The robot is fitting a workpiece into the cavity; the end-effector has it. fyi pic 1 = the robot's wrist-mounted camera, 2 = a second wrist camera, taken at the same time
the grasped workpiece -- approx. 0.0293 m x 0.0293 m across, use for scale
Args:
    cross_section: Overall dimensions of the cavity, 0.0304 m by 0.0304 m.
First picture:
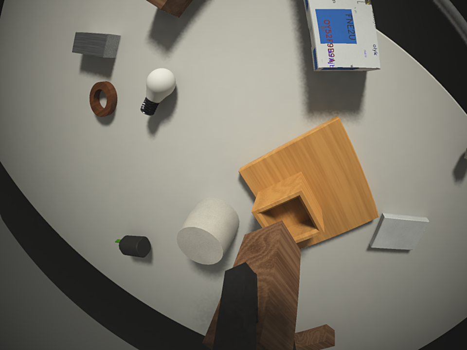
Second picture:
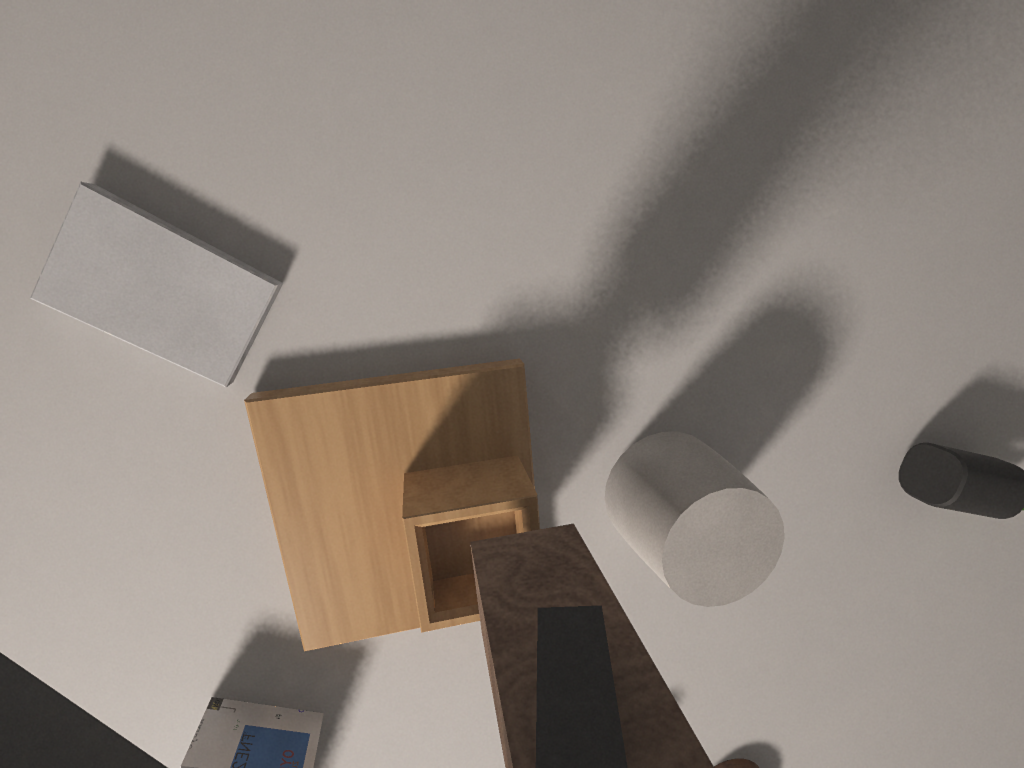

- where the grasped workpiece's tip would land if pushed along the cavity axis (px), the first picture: [275, 231]
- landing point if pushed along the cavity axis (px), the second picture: [517, 551]
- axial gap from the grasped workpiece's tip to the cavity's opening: 14 mm
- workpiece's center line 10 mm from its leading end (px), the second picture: [534, 600]
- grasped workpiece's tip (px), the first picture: [273, 242]
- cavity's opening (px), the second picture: [478, 565]
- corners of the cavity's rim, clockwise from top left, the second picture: [421, 530], [522, 512], [530, 597], [435, 616]
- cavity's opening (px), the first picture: [288, 222]
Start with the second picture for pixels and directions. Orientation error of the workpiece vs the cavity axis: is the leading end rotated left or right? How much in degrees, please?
0 deg
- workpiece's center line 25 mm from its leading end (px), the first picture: [268, 268]
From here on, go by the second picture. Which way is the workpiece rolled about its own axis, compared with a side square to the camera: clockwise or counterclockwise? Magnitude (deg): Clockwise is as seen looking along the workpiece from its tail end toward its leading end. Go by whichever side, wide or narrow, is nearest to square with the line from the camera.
11 deg clockwise
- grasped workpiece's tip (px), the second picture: [526, 577]
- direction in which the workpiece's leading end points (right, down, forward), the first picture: [0.25, -0.39, 0.89]
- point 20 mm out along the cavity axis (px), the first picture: [286, 240]
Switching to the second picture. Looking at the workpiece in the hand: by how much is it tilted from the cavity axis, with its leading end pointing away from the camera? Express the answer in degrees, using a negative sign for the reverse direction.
0
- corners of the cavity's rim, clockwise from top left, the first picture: [260, 214], [298, 198], [316, 230], [279, 243]
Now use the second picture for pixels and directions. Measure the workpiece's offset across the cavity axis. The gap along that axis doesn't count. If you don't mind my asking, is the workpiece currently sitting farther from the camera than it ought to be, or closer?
closer
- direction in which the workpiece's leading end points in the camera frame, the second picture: [-0.18, -0.25, 0.95]
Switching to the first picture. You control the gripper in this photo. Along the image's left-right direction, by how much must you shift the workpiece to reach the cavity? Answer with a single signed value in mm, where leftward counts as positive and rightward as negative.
-9 mm
